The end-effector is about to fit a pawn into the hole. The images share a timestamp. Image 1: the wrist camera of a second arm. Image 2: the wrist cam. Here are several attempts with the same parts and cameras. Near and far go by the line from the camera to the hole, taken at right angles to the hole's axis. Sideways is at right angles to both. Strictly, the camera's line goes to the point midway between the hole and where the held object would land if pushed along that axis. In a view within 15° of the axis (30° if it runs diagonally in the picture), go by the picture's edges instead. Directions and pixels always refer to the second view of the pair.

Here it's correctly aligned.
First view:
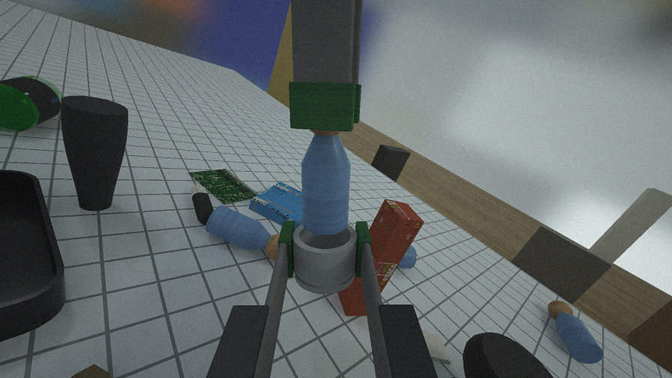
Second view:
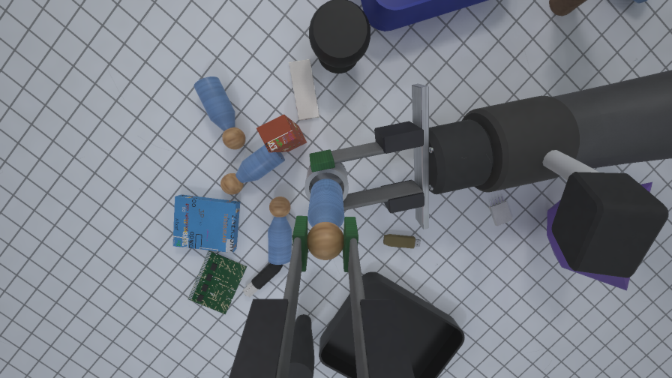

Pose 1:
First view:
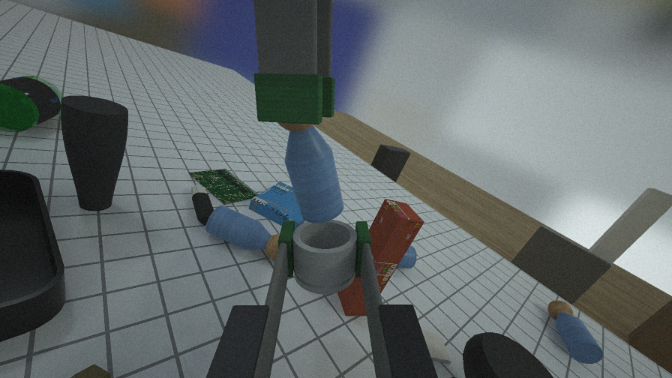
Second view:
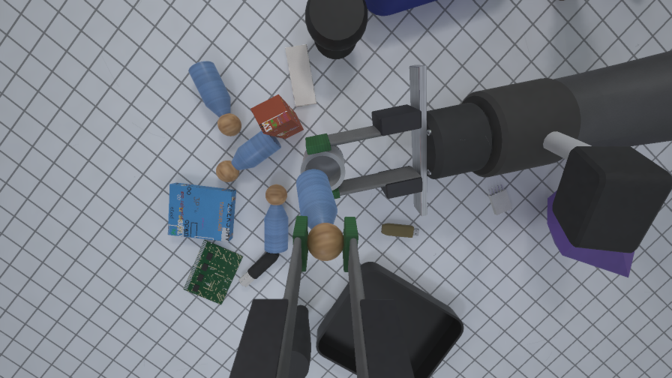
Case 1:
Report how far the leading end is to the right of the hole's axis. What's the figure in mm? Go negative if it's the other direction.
-7.7
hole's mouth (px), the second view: (322, 172)
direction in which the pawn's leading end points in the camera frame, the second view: [-0.20, -0.62, 0.76]

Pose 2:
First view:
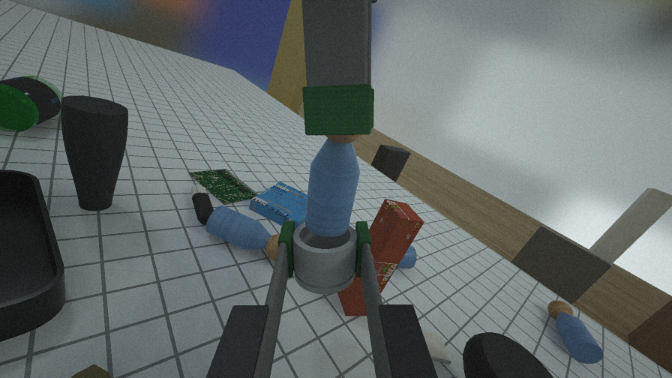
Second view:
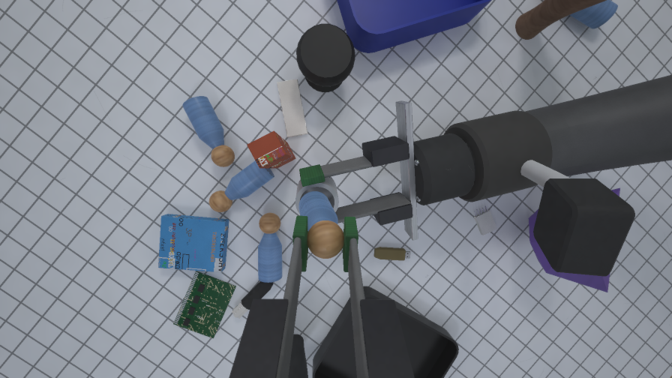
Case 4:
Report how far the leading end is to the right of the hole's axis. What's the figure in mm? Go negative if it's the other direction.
-2.5
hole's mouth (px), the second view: (317, 202)
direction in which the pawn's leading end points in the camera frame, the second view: [-0.19, -0.27, 0.94]

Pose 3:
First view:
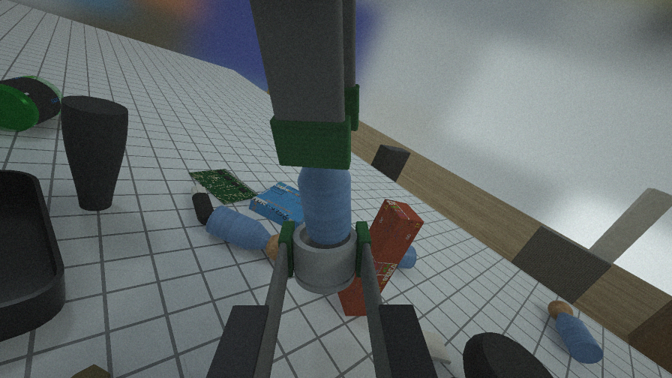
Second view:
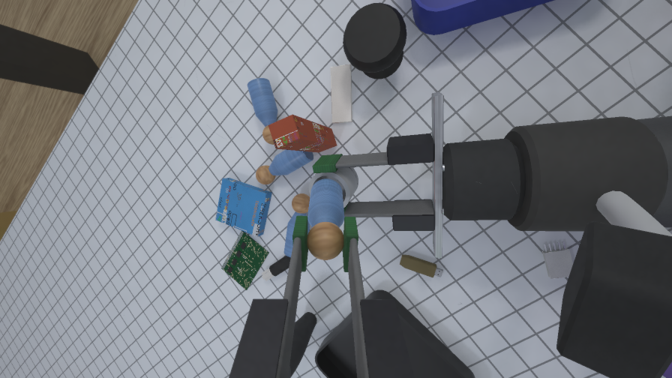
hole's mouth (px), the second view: (328, 192)
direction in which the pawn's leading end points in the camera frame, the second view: [-0.02, -0.47, 0.88]
